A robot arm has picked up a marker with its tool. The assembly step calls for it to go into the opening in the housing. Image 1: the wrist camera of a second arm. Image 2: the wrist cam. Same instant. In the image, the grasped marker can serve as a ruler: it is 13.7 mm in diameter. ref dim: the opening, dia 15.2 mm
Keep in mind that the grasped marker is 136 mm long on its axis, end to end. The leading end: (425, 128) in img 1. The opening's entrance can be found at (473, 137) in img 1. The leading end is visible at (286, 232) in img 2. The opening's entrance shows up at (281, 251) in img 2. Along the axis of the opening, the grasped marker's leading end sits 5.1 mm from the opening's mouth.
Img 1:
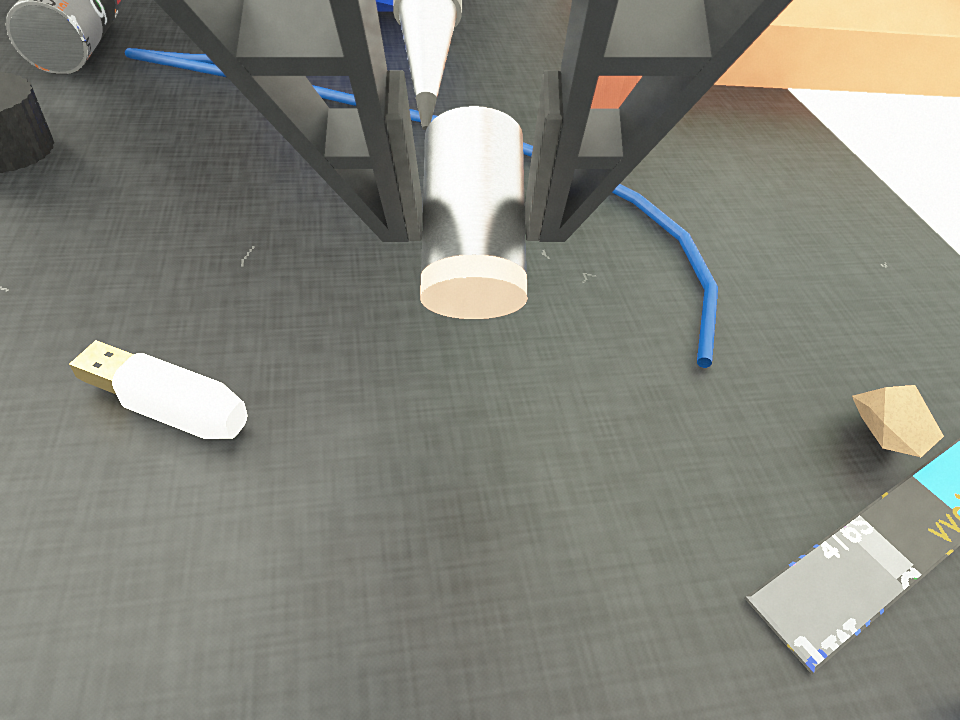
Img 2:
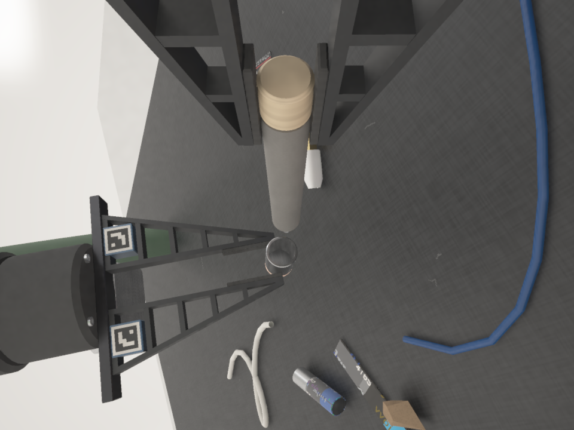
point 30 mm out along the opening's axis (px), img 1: (473, 8)
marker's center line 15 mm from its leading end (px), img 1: (426, 60)
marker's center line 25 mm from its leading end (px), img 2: (286, 219)
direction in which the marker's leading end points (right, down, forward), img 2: [0.01, 0.31, 0.95]
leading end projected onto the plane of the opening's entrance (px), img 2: (285, 234)
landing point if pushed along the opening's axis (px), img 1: (425, 150)
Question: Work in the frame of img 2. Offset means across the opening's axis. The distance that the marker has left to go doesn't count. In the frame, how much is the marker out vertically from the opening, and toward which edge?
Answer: 9.8 mm, toward the top edge
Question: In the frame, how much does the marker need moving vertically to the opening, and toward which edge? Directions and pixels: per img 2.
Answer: 9.8 mm, toward the bottom edge
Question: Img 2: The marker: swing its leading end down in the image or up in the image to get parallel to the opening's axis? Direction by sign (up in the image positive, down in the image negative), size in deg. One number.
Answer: -1
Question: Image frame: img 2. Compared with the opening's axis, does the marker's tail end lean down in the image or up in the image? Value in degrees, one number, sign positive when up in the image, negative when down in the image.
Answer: -1
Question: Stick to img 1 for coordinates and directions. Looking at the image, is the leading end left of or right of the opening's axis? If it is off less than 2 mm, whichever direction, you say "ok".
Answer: left
